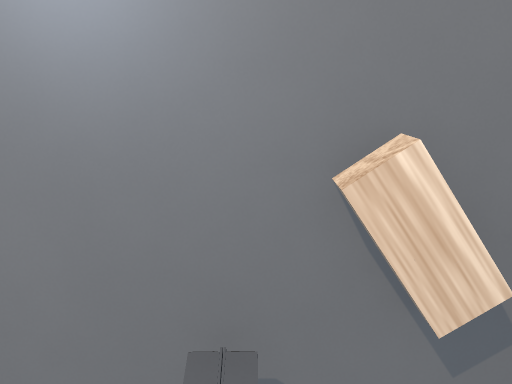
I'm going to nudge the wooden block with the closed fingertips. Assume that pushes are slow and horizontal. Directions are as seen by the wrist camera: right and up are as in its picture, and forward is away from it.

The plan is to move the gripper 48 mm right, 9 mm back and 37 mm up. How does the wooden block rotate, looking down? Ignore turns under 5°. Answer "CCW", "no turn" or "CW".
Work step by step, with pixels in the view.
The push goes from (224, 360) to (410, 226).
In the view, it goes mostly right.
The center of mass is at (419, 234). Projected to the push's height, it's at (423, 237).
The push's line passes above the center of mass.
Pushing right, above the center of mass, turns it clockwise.
Answer: CW
